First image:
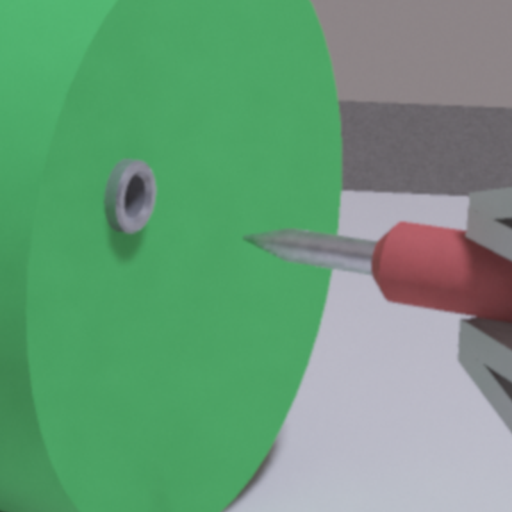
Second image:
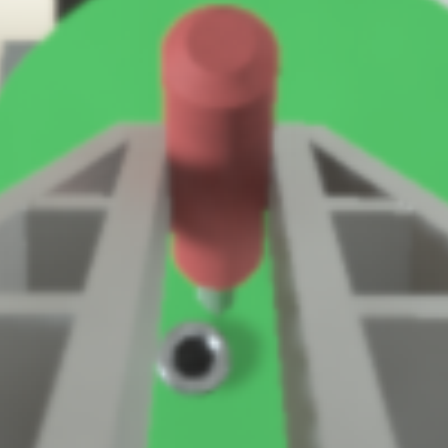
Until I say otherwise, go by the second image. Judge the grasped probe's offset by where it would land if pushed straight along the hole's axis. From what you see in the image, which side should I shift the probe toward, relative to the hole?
The left
